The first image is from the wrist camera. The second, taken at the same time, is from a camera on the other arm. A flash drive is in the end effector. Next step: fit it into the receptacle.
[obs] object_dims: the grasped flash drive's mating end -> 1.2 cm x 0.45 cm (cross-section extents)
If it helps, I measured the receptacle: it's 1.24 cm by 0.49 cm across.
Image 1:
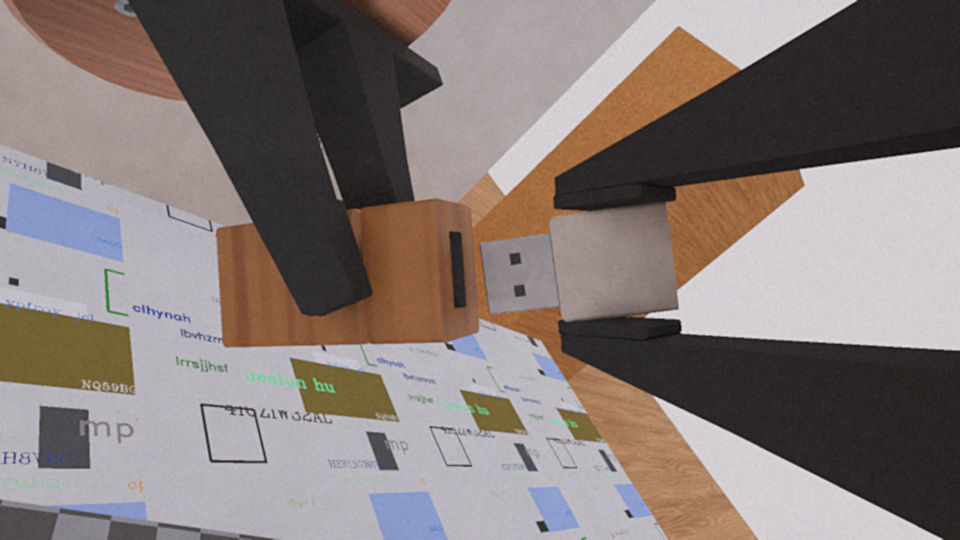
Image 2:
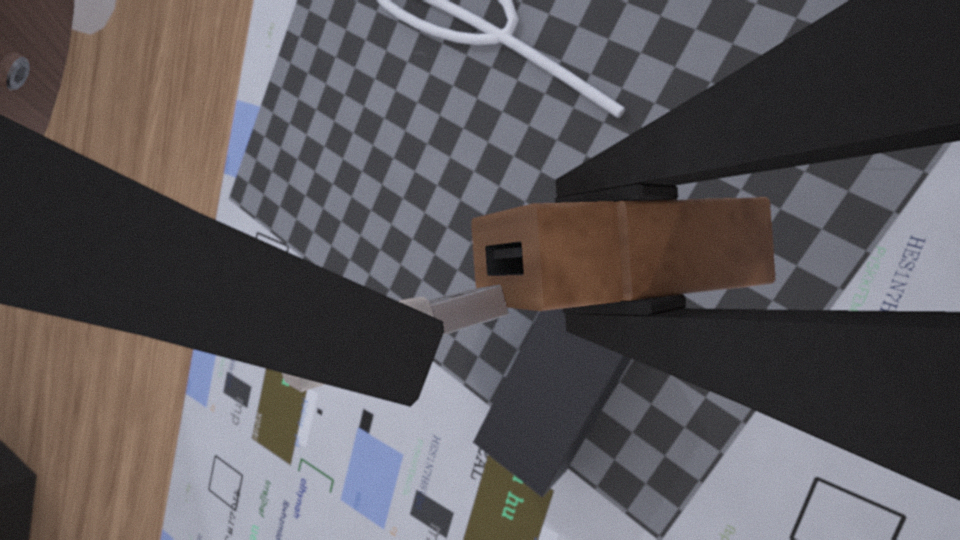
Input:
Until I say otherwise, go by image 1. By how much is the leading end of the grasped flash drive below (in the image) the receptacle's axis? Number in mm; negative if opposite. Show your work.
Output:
Tip at (486, 277), receptacle at (457, 269)
Gap along the axis ≈ 2.4 mm
Pushed straight in, it lands at (473, 278)
Its miss has a component of 10.1 px down in the image
Scale that way ≈ 6.02 px/mm
Offset = 10.1 / 6.02 = 1.7 mm
So: 1.7

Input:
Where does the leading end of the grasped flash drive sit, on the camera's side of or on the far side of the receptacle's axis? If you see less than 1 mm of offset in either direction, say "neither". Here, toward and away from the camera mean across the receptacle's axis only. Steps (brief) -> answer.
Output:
Image 1: tip at (486, 277), receptacle at (457, 269)
Image 2: tip at (486, 301), receptacle at (503, 259)
Let g be the gap along the axis, d the offset away from image 1's camera, and s the offset downward in image 1
s ≈ 1.7 mm
In image 1 it looks 4.8 mm out along the axis: 0.91 g + 0.42 d = 4.8
In image 2 it looks 6.1 mm across the axis (down is positive): 1.0 d + 0.01 s = 6.1
Solving: g = 2.5 mm, d = 6.1 mm
So: Far side

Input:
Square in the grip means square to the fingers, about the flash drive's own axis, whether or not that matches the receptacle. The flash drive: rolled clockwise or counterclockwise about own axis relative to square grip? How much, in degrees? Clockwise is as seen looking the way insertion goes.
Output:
4° counterclockwise

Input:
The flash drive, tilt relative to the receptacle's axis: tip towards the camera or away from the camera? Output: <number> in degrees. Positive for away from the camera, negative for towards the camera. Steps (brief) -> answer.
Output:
If it were straight, the flash drive would be seen about 68° from end-on
It's seen about 77° from end-on
Its back end leans 77 - 68 = 9° away from the camera, so its tip points towards the camera
So: -9

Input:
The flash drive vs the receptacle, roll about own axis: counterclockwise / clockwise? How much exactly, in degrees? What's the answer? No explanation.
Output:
5° counterclockwise

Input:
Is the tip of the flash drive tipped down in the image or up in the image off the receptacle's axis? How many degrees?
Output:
3° down
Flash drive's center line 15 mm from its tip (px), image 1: (575, 266)
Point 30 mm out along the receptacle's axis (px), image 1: (651, 254)
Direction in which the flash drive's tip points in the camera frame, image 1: [-0.96, 0.13, 0.23]
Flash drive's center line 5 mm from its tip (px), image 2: (457, 310)
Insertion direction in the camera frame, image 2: [0.91, -0.07, 0.40]
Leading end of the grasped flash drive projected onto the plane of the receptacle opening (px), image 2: (501, 300)
